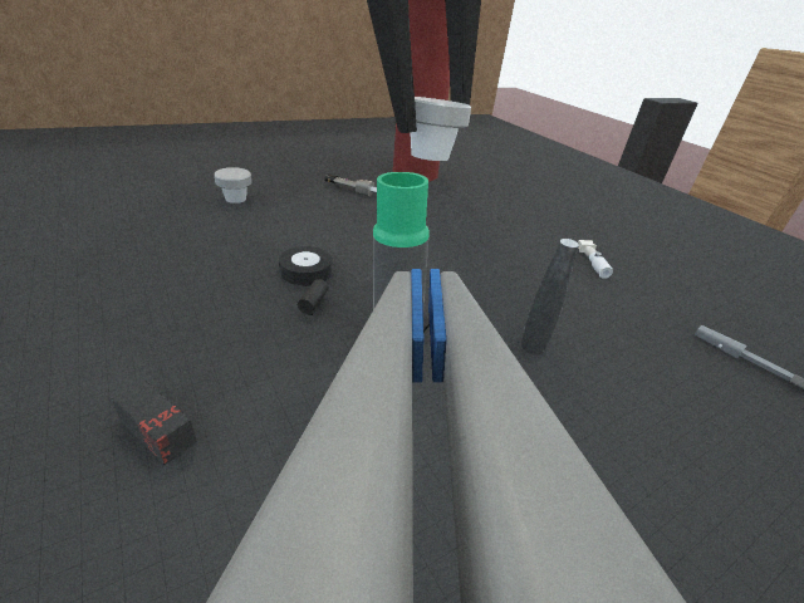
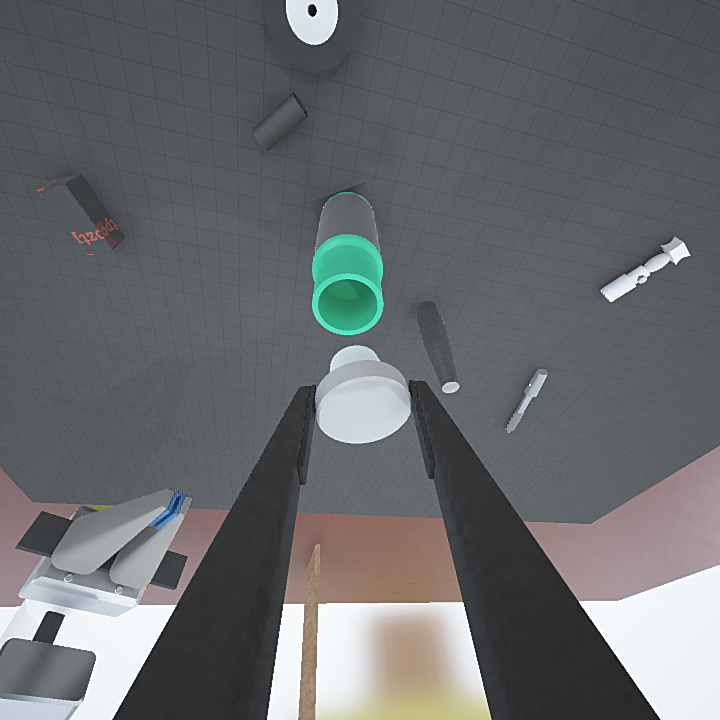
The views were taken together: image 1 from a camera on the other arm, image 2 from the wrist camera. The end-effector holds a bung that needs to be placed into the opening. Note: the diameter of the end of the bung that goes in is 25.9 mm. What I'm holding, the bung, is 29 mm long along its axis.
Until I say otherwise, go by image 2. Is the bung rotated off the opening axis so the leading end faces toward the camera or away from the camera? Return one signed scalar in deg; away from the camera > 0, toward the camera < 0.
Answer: 0.7
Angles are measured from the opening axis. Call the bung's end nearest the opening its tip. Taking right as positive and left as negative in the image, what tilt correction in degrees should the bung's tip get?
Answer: 7.2°
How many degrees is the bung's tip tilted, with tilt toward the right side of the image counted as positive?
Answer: -7.2°
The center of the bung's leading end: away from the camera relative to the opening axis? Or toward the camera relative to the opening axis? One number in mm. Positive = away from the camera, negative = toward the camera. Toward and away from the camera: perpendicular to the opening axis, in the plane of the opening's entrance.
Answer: 19
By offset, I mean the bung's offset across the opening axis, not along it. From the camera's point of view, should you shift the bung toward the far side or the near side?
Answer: The near side
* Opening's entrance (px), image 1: (402, 179)
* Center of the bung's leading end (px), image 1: (429, 156)
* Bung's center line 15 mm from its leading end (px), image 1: (433, 128)
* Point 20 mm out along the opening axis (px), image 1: (403, 145)
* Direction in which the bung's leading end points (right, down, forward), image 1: [-0.12, 0.88, 0.46]
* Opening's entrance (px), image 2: (347, 306)
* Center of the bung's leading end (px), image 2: (354, 364)
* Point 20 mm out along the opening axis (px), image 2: (347, 333)
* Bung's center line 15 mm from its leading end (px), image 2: (359, 388)
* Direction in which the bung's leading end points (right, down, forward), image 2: [-0.16, -0.63, 0.76]
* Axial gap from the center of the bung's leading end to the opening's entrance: 17 mm
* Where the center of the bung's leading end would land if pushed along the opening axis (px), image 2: (353, 340)
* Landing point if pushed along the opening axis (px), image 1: (427, 187)
